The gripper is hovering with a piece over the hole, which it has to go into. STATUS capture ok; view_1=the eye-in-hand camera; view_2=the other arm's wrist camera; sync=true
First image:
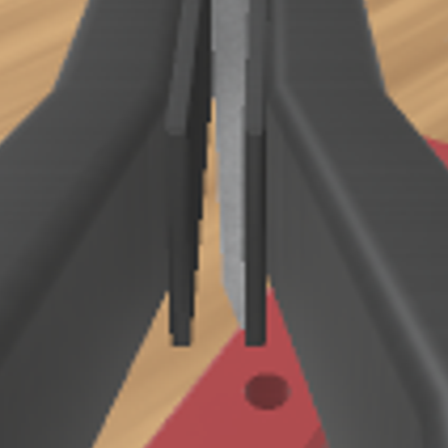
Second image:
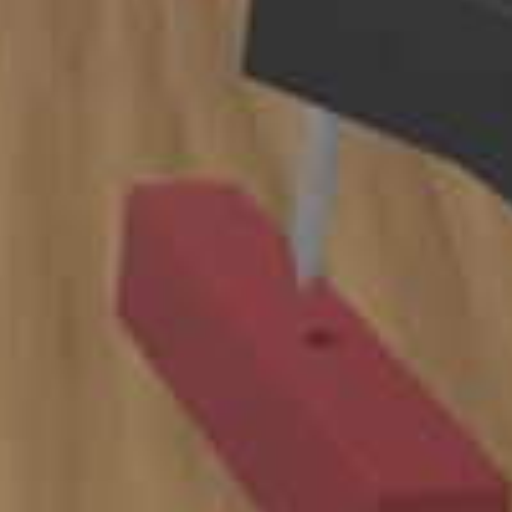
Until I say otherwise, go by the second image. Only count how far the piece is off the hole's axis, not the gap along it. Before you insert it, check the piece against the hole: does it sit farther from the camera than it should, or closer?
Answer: Closer

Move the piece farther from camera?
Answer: Yes

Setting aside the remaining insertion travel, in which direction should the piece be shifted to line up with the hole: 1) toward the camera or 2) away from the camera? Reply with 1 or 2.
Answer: 2

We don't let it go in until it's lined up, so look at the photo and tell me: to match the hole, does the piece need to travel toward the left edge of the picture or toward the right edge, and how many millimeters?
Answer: Toward the right edge, 3 mm
